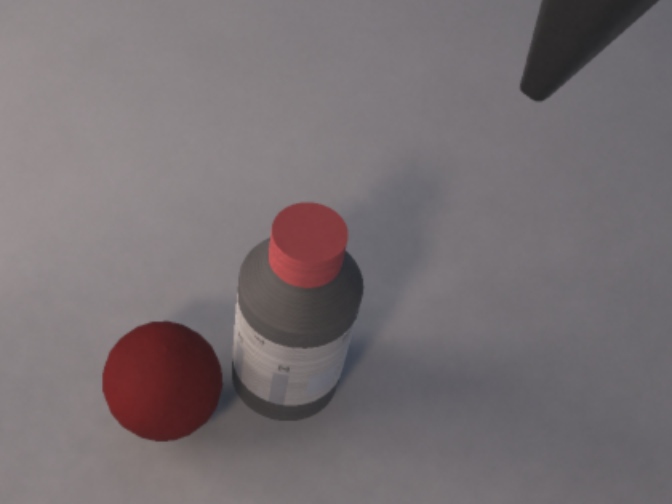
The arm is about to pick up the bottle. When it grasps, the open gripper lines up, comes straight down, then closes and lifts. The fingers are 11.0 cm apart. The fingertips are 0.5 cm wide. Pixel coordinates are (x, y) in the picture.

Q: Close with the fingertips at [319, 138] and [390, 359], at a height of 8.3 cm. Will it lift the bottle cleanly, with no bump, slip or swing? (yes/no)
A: no
